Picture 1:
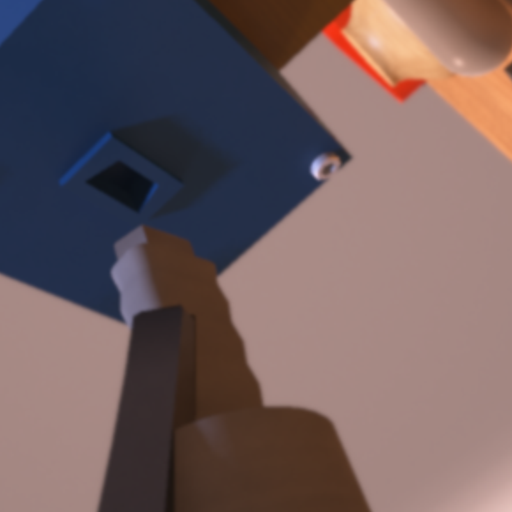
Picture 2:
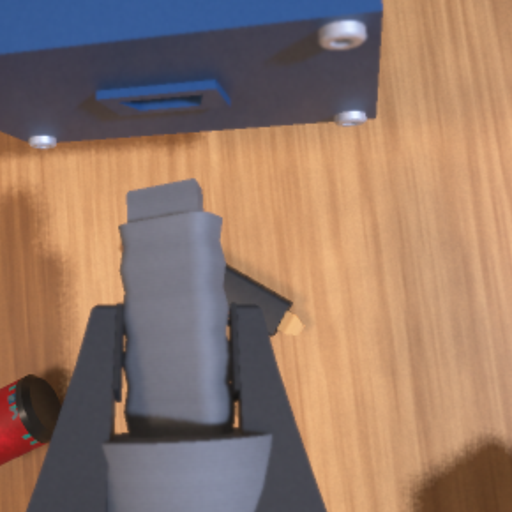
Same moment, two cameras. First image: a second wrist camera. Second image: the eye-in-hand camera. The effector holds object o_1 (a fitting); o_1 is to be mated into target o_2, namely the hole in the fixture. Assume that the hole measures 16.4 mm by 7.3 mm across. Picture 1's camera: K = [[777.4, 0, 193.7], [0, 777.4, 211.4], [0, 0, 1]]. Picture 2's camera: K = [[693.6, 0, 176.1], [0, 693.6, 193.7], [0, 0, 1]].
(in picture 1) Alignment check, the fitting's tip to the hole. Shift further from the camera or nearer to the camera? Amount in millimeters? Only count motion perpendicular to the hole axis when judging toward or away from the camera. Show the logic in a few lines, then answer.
Picture 1: tip at (155,242), hole at (125,185)
Picture 2: tip at (168,188), hole at (164,103)
Let g be the gap along the axis, d the offset away from picture 1's camera, and s the offset to the right in picture 1
s ≈ -0.1 mm
In picture 1 it looks 11.4 mm out along the axis: 0.72 g + 0.69 d = 11.4
In picture 2 it looks 0.4 mm across the axis (right is positive): -0.99 d - 0.11 s = 0.4
Solving: g = 16.2 mm, d = -0.4 mm
=> Further, 0.4 mm
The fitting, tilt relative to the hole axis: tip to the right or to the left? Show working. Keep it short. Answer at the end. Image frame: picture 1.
Tip at (155,242)
30 mm back along its center line: (202,387)
If it were straight, that would be at (228,376)
The difference has a component of 27.9 px to the left
At about 6.54 px/mm, that's 27.9 / 6.54 = 4.3 mm
Its back end leans asin(4.3 / 30) = 8° that way, so its tip points to the right
=> Right
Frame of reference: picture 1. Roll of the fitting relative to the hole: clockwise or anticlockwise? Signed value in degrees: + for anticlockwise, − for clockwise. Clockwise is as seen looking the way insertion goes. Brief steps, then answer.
Across its tip, its midline runs from (146,252) to (165,232)
Matched to the hole, that would run from (144,251) to (167,233)
So it's rolled about 13° anticlockwise
=> 13
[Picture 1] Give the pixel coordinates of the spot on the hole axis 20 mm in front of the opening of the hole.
(165,258)
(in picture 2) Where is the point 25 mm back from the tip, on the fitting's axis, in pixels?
(175,324)
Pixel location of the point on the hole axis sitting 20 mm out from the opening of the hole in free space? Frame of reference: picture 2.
(166,209)
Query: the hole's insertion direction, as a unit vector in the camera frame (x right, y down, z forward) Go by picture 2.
[-0.02, -0.99, 0.13]
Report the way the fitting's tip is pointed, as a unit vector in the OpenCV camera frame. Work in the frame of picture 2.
[-0.05, -0.96, 0.26]
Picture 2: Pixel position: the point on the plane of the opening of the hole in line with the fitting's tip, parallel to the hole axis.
(166,103)
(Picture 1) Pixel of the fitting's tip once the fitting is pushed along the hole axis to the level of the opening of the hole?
(124,185)
